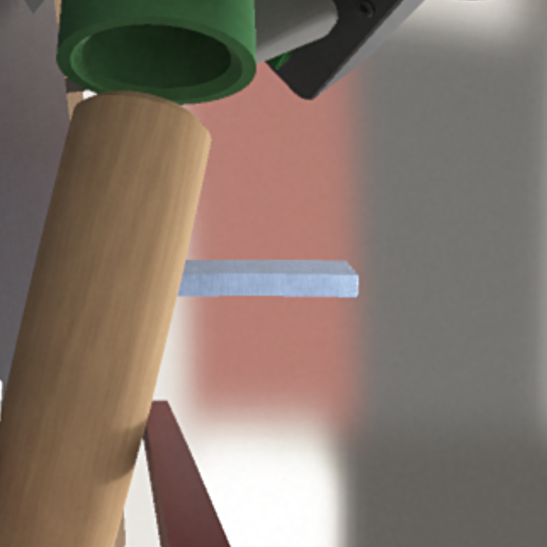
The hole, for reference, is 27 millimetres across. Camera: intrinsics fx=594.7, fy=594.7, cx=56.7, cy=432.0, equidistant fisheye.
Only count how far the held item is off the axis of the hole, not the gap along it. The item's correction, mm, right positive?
1.9 mm
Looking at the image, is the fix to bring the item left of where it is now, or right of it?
The fix is to bring it right.
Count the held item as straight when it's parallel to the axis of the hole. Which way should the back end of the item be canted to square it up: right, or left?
It should be canted right.
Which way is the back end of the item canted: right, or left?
It's canted left.
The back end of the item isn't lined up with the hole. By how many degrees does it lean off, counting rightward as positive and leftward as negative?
-9°
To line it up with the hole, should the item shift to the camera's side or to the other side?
the camera's side
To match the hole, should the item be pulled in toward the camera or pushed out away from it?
Pulled in
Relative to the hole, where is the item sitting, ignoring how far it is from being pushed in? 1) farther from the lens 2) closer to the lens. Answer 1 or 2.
1
